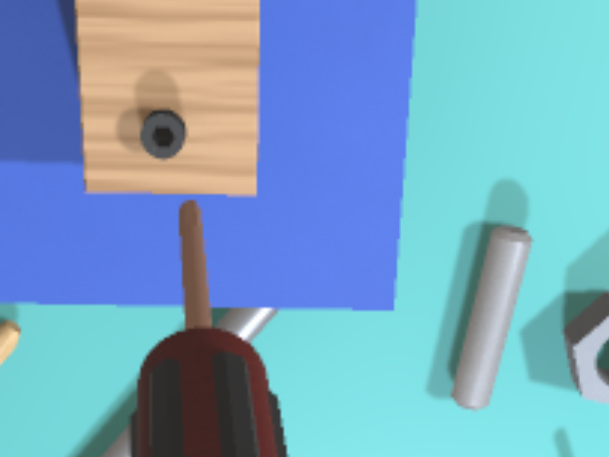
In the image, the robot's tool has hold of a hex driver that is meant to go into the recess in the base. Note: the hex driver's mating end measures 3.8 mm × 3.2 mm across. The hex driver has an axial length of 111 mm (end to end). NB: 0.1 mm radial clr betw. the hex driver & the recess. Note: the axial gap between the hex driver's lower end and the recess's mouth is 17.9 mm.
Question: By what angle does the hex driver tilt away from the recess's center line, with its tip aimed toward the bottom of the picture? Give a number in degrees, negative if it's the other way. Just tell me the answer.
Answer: -8
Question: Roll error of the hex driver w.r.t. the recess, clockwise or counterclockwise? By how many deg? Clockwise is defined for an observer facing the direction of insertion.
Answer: Hard to tell from this view: probably between 4° clockwise and 29° counterclockwise. I'd look again from closer, or from another side.
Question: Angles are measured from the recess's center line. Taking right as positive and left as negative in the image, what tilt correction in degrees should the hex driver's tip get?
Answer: 5°
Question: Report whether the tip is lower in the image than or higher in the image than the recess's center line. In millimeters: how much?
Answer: 8 mm lower
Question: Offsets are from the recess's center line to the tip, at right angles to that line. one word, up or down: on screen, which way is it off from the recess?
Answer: down
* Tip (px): (189, 209)
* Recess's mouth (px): (162, 136)
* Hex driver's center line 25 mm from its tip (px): (194, 278)
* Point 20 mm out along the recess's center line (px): (153, 164)
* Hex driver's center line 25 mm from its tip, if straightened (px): (180, 255)
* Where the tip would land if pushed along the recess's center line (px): (195, 182)
